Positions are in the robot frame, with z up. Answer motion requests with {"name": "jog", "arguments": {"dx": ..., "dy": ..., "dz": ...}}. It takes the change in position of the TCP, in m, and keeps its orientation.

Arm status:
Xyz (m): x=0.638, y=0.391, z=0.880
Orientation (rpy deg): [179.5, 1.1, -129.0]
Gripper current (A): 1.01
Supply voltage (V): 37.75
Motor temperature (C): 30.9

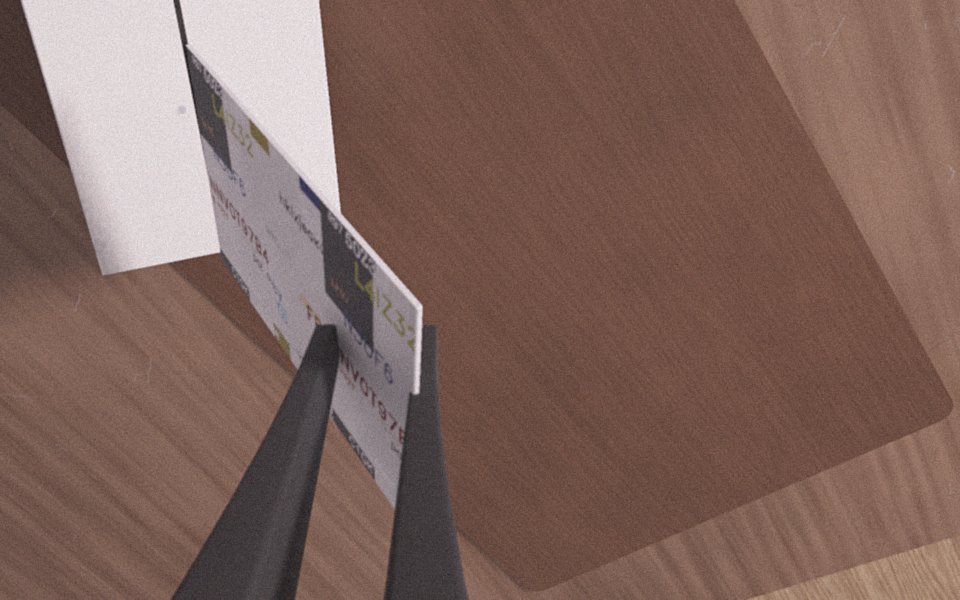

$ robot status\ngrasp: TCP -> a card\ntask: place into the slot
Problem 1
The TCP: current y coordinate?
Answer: 0.391 m
